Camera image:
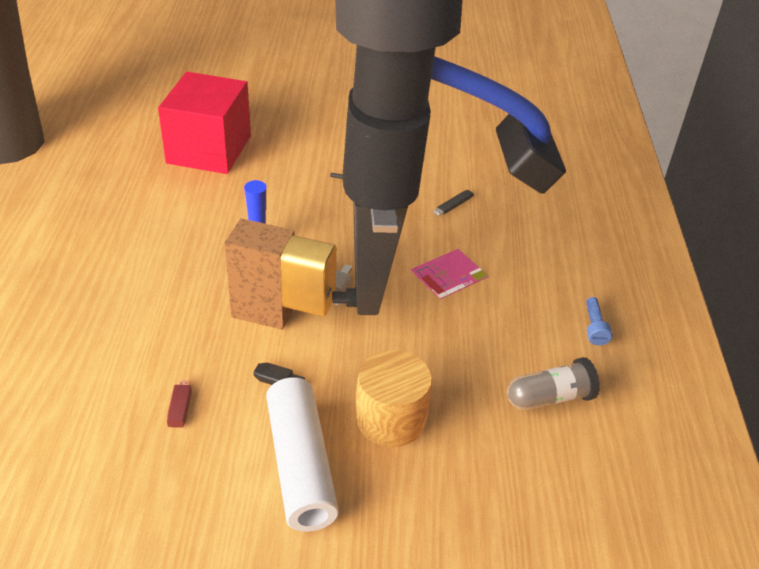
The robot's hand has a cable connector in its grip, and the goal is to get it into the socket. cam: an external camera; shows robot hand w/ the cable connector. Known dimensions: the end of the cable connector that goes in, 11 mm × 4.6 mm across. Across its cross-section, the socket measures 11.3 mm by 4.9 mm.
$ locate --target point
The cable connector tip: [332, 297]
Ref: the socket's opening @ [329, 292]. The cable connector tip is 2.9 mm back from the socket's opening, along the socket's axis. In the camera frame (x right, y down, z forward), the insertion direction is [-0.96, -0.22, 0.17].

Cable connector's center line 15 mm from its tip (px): [351, 297]
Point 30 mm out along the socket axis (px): [366, 301]
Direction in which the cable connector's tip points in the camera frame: [-0.99, -0.02, -0.11]
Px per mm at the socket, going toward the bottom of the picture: 1.3
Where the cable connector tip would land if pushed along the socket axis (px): [328, 296]
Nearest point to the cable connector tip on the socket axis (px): [332, 293]
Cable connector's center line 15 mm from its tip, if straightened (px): [350, 301]
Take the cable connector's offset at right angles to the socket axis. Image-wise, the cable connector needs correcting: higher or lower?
Higher
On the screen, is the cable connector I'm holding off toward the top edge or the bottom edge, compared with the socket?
bottom
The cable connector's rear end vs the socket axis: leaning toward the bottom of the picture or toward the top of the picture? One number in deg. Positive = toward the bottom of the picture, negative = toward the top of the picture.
-12
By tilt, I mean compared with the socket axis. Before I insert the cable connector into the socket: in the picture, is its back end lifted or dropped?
Lifted
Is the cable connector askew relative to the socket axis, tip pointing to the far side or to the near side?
Near side
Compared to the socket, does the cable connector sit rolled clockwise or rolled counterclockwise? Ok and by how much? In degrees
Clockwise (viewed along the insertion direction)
Hard to tell from this view: probably between 9 degrees clockwise and 24 degrees counterclockwise. I'd look again from closer, or from another side.
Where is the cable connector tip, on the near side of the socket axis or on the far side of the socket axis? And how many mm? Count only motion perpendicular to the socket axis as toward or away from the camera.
Hard to tell from this view: probably between 4.0 mm to the near side and 10.0 mm to the far side. A closer look or another angle would help.
